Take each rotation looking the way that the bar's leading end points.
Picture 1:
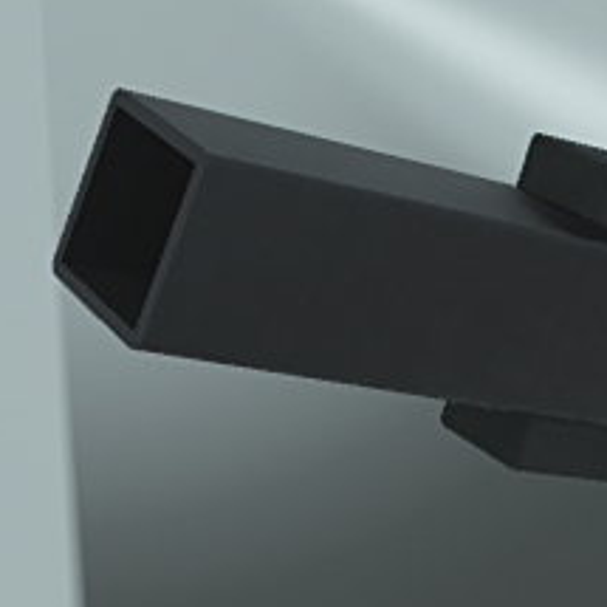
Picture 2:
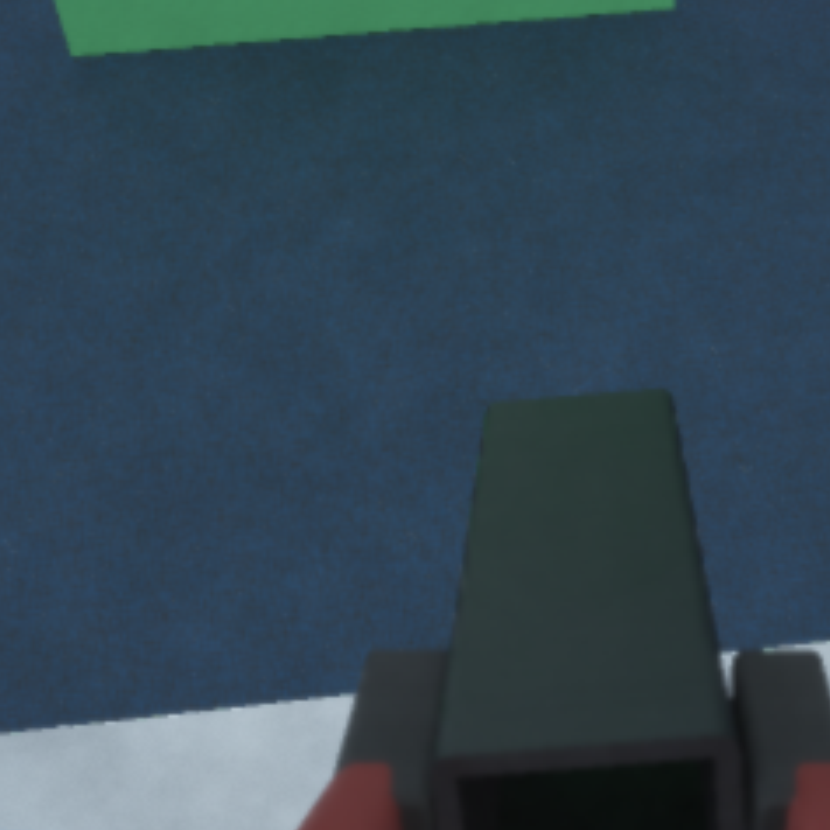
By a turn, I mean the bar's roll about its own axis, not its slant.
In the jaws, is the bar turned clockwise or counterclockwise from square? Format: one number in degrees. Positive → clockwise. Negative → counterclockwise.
-4.8
